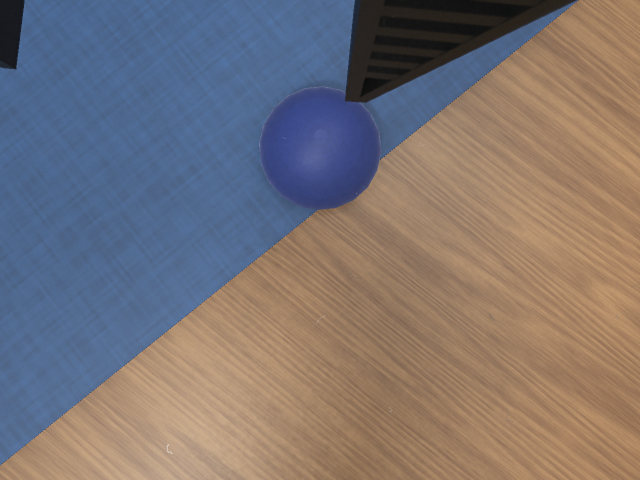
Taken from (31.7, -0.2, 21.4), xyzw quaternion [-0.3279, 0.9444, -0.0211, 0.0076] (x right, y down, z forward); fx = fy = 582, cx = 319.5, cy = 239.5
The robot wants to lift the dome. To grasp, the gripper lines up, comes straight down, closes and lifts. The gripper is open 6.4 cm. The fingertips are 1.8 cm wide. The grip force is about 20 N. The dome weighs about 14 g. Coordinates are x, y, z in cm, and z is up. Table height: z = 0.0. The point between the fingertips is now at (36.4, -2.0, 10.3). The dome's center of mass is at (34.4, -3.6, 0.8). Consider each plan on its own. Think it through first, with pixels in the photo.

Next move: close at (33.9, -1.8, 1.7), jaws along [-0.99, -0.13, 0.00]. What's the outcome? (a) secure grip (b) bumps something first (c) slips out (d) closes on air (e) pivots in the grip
Open fingertips: (217, 141) and (379, 237)
Their height above the table: 1.7 cm
Way in: clear.
The fingers overlap it by 0.3 cm from their tips.
They meet a corner or a slope.
That's too steep for friction to hold.
Answer: c

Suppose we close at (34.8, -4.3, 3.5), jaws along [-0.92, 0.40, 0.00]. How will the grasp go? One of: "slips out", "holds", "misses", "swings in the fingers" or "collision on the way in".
Open fingertips: (276, 10) and (372, 189)
Their height above the table: 3.5 cm
Way in: clear.
Between the pads: nothing. They close 1.2 cm short of it.
Answer: misses
